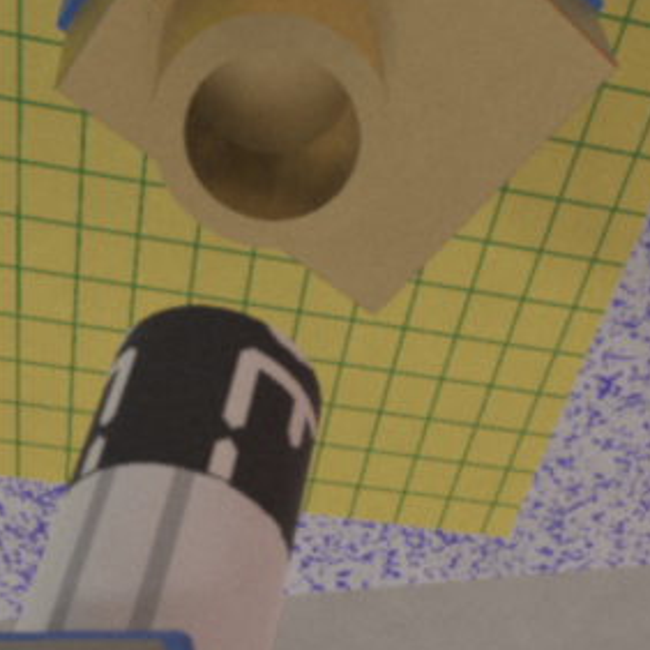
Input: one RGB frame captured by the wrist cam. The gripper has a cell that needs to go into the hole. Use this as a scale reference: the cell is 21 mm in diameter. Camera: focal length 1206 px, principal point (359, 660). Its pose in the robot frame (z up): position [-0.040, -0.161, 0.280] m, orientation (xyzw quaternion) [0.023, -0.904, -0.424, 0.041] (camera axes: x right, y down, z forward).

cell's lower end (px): (219, 388)
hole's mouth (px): (272, 140)
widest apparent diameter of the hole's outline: 178 px
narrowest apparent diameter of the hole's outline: 170 px
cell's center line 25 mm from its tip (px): (164, 580)
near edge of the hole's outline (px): (274, 49)
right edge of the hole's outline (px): (360, 144)
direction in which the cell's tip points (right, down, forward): [0.13, -0.81, 0.57]
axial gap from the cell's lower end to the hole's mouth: 45.5 mm
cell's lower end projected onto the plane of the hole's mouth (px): (226, 158)
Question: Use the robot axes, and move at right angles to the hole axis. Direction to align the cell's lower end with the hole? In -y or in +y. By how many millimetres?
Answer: -y, 2.7 mm
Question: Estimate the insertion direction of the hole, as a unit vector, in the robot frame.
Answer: [0.00, 0.00, -1.00]
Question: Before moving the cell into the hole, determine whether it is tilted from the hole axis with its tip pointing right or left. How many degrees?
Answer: right, 10.1 degrees
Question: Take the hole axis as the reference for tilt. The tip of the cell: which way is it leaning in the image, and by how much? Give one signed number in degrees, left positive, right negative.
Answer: -10.1°
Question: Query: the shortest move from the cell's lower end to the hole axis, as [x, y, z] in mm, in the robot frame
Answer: [-5.7, -2.7, 0.0]
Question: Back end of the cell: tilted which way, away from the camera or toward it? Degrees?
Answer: Away from the camera, 5.1°
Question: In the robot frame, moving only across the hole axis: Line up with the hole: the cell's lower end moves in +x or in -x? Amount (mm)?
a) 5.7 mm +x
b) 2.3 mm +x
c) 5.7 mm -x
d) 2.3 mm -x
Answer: c
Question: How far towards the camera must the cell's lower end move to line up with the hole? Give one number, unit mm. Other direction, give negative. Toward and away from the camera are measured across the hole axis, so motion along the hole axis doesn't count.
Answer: +2.7
